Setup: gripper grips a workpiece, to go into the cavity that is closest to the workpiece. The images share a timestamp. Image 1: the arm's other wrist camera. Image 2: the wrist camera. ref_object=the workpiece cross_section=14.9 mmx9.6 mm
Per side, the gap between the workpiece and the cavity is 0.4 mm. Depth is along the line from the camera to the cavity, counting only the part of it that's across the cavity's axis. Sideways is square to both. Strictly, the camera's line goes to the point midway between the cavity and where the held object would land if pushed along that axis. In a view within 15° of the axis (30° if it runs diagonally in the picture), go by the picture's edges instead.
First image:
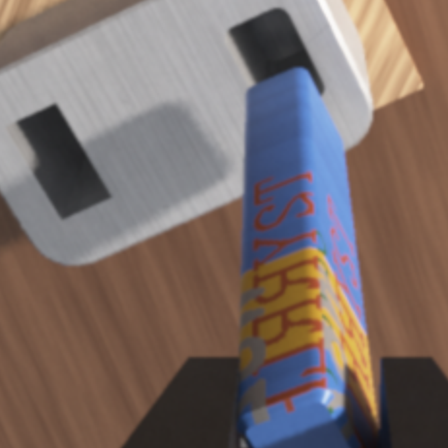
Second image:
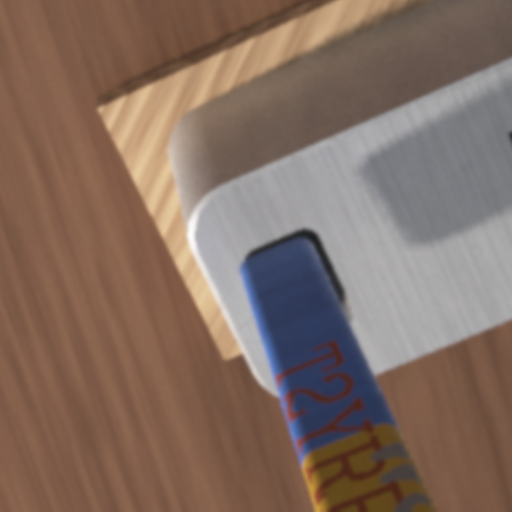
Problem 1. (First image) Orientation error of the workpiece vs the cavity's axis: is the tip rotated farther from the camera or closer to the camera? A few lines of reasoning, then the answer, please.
If it were straight, the workpiece would be seen about 22° from end-on
It's seen about 27° from end-on
Its rear end leans 27 - 22 = 5° farther from the camera, so its tip points closer to the camera
=> closer
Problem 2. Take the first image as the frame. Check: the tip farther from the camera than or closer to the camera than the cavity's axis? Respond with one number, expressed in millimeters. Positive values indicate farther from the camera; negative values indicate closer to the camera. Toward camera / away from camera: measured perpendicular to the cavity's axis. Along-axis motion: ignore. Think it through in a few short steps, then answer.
The first image: tip at (294, 117), cavity at (275, 63)
The second image: tip at (293, 297), cavity at (299, 288)
Let g be the gap along the axis, d the offset away from the first image's camera, and s the offset to the right in the first image
s ≈ 2.9 mm
In the first image it looks 7.6 mm out along the axis: 0.33 g + 0.94 d - 0.02 s = 7.6
In the second image it looks 0.9 mm out along the axis: 0.5 g - 0.8 d - 0.32 s = 0.9
Solving: g = 10.7 mm, d = 4.4 mm
=> 4.4
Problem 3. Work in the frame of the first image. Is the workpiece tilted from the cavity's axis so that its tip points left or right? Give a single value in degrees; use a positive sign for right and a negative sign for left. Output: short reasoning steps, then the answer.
Tip at (294, 117)
50 mm back along its center line: (305, 329)
If it were straight, that would be at (296, 292)
The difference has a component of 10.0 px right
At about 9.44 px/mm, that's 10.0 / 9.44 = 1.1 mm
Its rear end leans asin(1.1 / 50) = 1° that way, so its tip points left
=> -1
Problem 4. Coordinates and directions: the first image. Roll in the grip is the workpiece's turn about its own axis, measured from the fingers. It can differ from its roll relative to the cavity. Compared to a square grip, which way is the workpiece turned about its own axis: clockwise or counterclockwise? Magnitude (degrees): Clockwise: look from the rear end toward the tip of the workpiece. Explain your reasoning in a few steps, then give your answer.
Across its tip, its midline runs from (269, 127) to (319, 107)
Square in the fingers, that would run from (267, 118) to (322, 117)
So it's rolled about 24° counterclockwise
=> 24° counterclockwise
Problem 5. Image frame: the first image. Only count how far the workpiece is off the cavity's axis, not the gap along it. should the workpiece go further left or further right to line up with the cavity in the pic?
further left
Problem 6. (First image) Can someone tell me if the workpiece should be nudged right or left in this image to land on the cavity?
It should be nudged left.
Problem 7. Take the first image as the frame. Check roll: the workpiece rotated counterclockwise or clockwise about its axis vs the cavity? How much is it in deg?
1° clockwise
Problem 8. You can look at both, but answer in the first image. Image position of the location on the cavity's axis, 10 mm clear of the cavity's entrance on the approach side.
(274, 86)
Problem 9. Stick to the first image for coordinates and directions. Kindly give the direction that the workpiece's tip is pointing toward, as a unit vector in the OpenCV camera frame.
[-0.03, -0.46, 0.89]
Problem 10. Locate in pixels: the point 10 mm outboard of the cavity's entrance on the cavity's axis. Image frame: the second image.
(314, 327)
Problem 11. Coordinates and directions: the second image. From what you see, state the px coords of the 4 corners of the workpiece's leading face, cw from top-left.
(243, 264), (302, 239), (343, 331), (285, 355)
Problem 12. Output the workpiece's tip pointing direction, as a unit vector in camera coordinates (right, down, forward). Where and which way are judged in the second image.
[0.04, -0.19, 0.98]
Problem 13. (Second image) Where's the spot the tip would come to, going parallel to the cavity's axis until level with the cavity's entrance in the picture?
(279, 257)
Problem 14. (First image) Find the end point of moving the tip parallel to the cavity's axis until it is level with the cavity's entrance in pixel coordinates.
(294, 91)
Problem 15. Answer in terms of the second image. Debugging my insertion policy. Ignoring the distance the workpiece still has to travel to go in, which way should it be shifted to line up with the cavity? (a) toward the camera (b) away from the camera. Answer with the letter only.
b
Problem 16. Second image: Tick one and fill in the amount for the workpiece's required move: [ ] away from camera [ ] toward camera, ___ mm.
Away from camera, 5.2 mm
